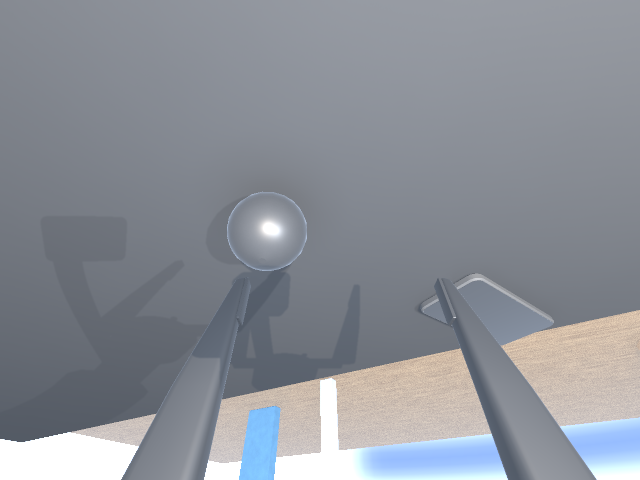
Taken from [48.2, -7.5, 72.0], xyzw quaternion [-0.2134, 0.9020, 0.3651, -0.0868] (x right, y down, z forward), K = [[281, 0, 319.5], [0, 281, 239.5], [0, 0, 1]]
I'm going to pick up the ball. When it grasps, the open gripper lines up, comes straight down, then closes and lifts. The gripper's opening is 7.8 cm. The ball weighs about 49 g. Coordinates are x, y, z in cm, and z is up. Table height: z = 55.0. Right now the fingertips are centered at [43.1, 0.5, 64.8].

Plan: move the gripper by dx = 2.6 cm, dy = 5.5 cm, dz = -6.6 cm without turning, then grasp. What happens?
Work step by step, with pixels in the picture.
Open fingertips: [206, 238] and [321, 238]
Their height above the table: 3.2 cm
Way in: clear.
The fingers overlap it by 2.2 cm from their tips.
Width at the pads: 5.1 cm
Once gripped, the pads press on it about 10° from head-on.
Weight: about 49 g
Center of mass: [268, 231], 0.2 cm horizontally from the middle of where it's gripped
The pads can hold that.
Answer: It's held firmly, and lifts cleanly.

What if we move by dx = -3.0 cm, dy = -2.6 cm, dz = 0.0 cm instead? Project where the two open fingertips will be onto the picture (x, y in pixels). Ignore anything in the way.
[342, 265] and [540, 265]

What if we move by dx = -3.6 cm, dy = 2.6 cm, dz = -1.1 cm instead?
[303, 309] and [446, 309]

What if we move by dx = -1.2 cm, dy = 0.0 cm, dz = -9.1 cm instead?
[291, 176] and [408, 177]

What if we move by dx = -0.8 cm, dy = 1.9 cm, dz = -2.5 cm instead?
[263, 267] and [409, 267]

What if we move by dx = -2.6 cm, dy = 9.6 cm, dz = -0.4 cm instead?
[247, 365] and [363, 365]

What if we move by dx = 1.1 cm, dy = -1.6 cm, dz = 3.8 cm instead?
[205, 348] and [489, 348]

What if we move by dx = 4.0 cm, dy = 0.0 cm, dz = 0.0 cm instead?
[147, 252] and [355, 252]
